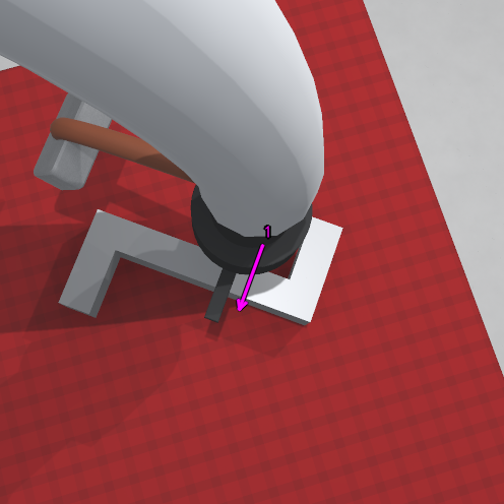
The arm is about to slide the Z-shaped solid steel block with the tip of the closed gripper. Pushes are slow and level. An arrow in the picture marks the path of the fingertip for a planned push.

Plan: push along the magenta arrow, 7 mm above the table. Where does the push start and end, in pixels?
From [262, 245] to [239, 309]

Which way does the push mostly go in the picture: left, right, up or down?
down

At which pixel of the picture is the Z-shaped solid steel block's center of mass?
[202, 268]

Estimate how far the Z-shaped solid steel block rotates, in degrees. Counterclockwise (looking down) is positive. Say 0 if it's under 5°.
-22
